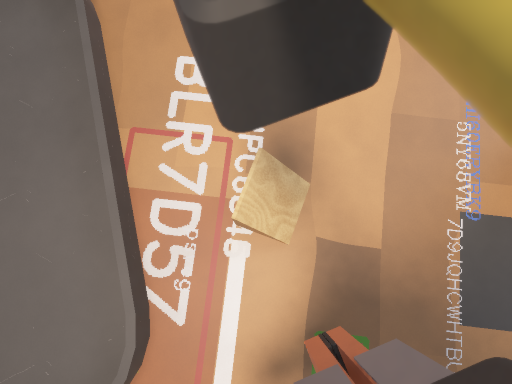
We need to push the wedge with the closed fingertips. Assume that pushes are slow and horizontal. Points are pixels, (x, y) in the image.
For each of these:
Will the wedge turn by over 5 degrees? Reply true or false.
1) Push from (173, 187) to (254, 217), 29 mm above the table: true
